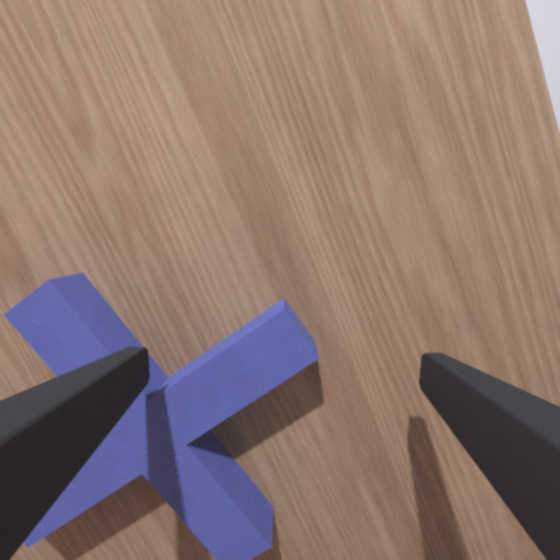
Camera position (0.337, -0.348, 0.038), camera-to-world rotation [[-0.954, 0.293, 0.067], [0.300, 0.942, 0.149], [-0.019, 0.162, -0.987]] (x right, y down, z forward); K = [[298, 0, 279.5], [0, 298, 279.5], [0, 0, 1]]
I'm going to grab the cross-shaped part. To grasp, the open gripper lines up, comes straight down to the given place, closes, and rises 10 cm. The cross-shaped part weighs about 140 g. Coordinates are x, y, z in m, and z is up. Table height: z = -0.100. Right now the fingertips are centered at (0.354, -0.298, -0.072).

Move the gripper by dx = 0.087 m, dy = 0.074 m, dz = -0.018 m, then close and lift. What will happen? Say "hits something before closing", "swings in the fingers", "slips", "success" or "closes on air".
hits something before closing

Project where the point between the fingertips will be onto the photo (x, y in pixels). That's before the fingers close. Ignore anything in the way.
(164, 527)

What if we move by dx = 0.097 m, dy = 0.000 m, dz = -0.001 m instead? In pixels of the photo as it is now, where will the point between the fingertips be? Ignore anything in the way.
(62, 429)
